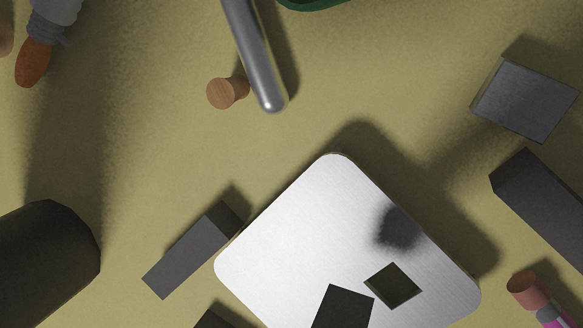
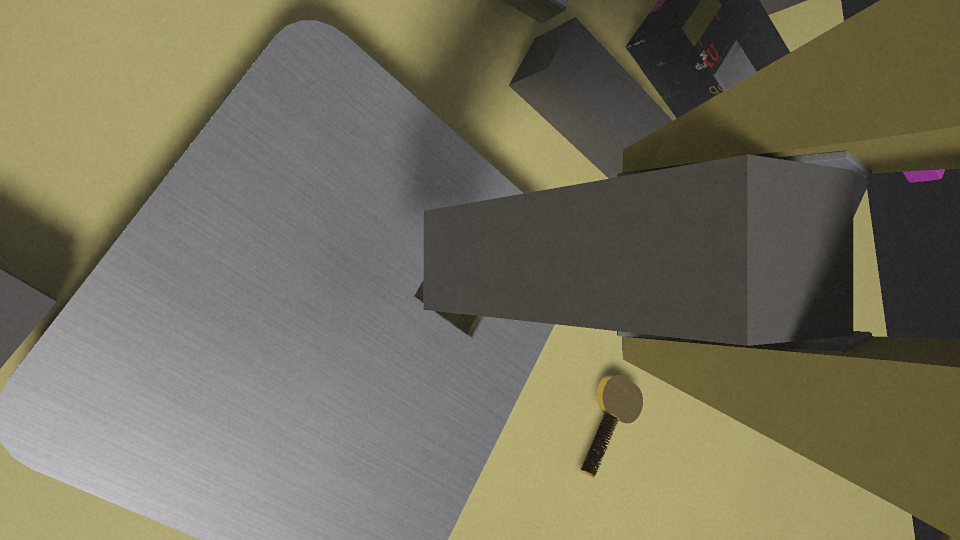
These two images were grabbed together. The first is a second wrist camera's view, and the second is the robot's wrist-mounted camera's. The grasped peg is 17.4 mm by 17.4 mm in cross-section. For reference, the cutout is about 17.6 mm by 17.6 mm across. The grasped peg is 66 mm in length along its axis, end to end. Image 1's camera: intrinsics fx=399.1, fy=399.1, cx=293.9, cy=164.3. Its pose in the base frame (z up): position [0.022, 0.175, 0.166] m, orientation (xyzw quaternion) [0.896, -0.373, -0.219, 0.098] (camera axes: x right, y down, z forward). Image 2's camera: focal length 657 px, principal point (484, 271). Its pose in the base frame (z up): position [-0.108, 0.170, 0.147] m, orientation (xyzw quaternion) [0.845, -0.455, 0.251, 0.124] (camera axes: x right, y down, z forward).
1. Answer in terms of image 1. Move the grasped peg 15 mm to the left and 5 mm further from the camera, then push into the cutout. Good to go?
Not yet. That move goes the wrong way. Twist the grasped peg 34° clockwise, as seen from its tail end. Move the grasped peg 15 mm to the right and 5 mm further from the camera. Then guide it straight in.
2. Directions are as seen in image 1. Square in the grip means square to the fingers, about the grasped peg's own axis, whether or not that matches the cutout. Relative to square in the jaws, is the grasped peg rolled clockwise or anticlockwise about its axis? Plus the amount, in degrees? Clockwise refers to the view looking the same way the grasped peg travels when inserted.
0°
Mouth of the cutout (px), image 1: (392, 286)
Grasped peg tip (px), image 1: (347, 308)
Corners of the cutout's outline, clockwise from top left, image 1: (363, 282), (392, 262), (422, 291), (391, 310)
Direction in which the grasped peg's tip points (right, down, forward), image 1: [0.33, -0.35, 0.87]
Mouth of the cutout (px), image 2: (462, 284)
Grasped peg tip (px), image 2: (466, 260)
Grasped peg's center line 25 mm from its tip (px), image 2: (549, 258)
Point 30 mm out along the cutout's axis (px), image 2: (542, 284)
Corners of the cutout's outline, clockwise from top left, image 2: (452, 231), (506, 273), (472, 337), (414, 296)
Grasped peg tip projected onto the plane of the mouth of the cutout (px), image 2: (402, 264)
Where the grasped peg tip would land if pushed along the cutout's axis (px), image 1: (360, 267)
